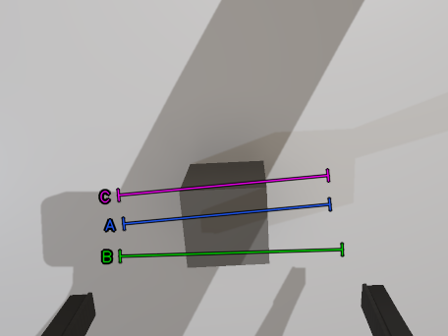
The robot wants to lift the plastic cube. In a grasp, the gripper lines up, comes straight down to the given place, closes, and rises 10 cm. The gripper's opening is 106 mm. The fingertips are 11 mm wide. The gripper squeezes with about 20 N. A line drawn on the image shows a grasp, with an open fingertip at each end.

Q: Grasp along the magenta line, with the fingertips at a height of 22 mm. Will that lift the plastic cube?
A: Yes
